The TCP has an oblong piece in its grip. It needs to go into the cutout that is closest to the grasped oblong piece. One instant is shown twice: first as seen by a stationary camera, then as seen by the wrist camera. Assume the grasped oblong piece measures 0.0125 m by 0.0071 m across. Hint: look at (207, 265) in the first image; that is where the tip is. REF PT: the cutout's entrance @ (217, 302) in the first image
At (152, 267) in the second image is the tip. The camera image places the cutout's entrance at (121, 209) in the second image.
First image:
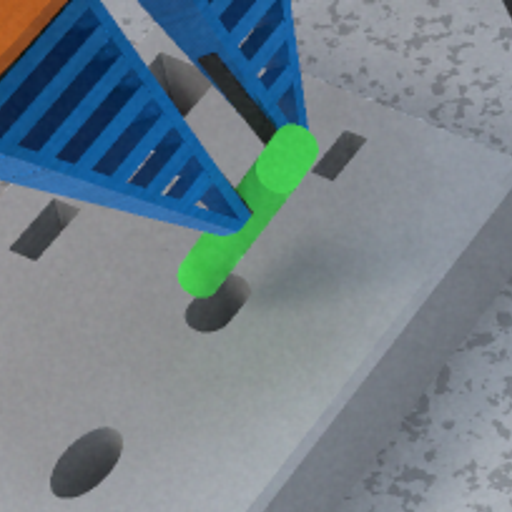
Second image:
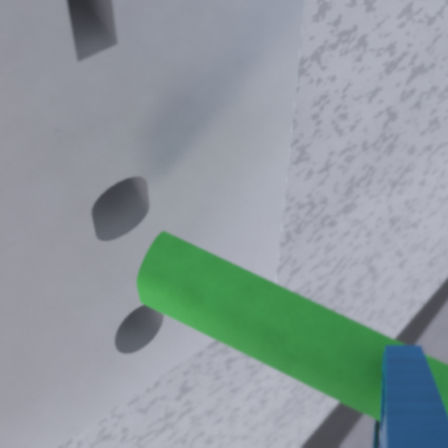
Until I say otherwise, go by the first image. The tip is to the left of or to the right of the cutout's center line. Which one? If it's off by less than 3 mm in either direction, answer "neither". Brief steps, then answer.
Tip at (207, 265), cutout at (217, 302)
Gap along the axis ≈ 9.3 mm
Pushed straight in, it lands at (215, 302)
Its miss has a component of 1.7 px to the left
Scale that way ≈ 6.06 px/mm
Offset = 1.7 / 6.06 = 0.3 mm
Answer: neither

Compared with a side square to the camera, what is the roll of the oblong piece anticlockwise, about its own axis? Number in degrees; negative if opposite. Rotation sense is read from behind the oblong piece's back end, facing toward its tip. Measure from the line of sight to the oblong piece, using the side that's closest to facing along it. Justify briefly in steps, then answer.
Across its tip, its midline runs from (188, 252) to (225, 278)
Square to the camera, that would run from (189, 252) to (224, 278)
So it's rolled about 2° anticlockwise
Answer: 2

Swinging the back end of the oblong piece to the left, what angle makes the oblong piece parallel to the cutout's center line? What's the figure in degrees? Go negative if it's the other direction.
21

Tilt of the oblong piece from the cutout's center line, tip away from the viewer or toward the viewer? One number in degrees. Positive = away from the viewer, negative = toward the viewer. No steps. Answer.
24

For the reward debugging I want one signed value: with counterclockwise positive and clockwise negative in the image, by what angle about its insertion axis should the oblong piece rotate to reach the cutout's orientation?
-4°

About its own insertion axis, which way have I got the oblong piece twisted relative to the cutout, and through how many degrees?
Counterclockwise, through 4 degrees.
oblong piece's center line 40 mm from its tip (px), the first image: (280, 168)
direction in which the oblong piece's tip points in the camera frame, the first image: [-0.47, 0.24, 0.85]
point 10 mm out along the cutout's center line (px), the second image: (158, 269)
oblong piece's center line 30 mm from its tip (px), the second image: (374, 374)
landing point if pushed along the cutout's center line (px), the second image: (119, 211)

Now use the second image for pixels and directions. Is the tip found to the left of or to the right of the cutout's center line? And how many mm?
left, 0.4 mm

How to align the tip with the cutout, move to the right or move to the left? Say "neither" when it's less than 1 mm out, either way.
neither

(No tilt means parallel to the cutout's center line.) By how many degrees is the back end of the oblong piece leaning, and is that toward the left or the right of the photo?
30°, toward the right.

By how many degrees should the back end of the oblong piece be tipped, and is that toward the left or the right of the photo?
30°, toward the left.
